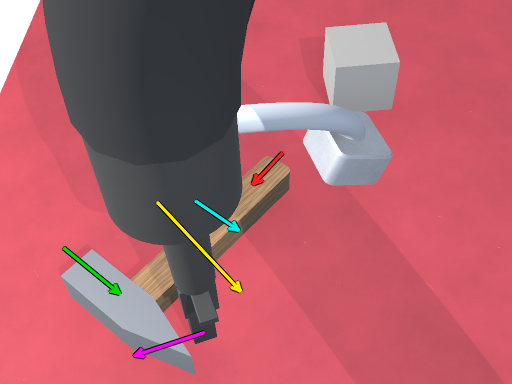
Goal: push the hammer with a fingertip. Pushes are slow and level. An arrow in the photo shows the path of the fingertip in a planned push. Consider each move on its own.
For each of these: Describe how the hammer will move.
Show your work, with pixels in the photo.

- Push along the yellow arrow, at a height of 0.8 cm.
Center of mass: [132, 301]
Path: [157, 202] to [240, 290]
Looking along the push, its line passes 6.9 cm left of the center of mass.
Pushing on the left turns it clockwise.
Answer: It slides, and turns clockwise by about 50° (seen from above).

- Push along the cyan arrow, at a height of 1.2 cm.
Center of mass: [132, 301]
Path: [195, 201] to [238, 229]
Looking along the push, its line passes 10.0 cm left of the center of mass.
Pushing on the left turns it clockwise.
Answer: It slides, and turns clockwise by about 20° (seen from above).
